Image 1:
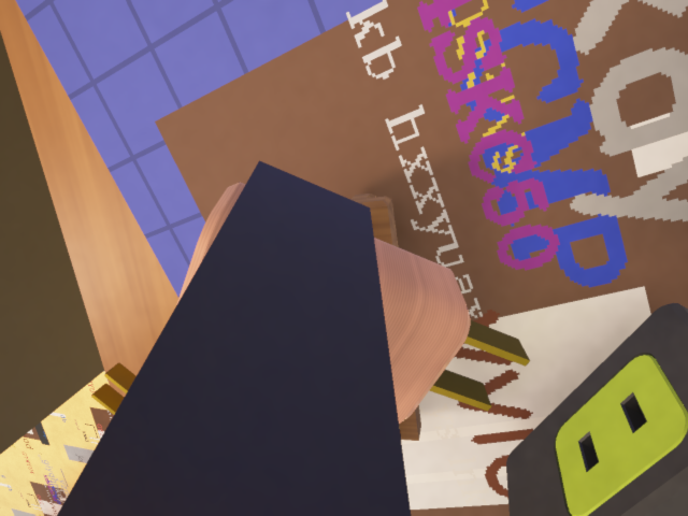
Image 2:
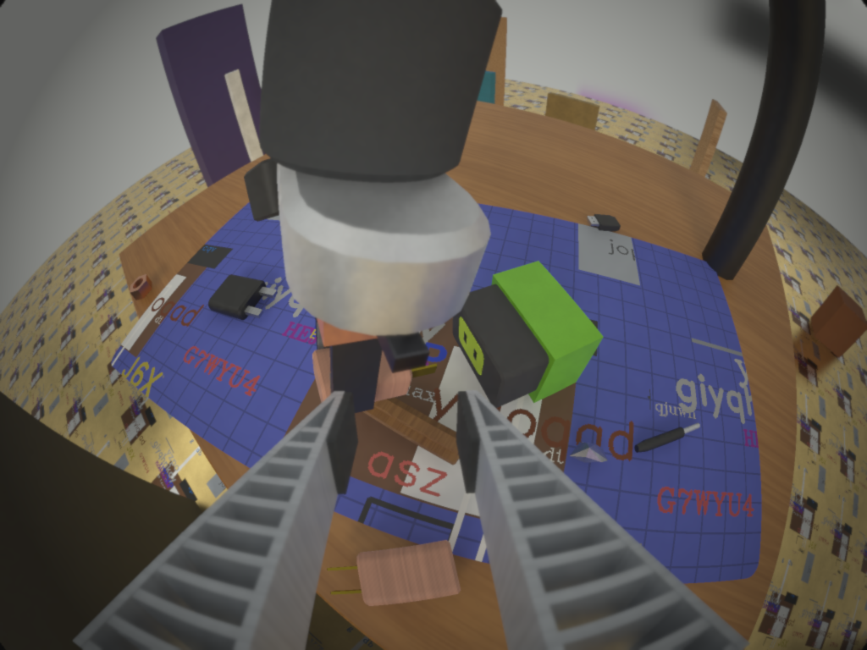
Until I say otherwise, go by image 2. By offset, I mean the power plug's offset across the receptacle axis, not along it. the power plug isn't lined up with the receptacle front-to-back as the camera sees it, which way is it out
forward, toward the camera
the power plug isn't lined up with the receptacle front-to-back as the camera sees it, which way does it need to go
back, away from the camera
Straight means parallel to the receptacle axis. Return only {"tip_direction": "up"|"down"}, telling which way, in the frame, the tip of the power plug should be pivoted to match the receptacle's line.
{"tip_direction": "up"}
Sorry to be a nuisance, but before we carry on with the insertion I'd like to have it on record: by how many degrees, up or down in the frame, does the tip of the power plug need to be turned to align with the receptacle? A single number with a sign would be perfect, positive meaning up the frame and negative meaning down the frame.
+8°
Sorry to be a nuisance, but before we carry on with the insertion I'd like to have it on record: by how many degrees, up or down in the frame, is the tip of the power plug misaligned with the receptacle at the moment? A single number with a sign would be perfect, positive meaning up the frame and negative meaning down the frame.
-8°
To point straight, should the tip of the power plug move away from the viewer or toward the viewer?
toward
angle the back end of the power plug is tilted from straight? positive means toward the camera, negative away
+15°
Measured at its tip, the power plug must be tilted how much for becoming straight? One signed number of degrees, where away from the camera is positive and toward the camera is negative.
-15°
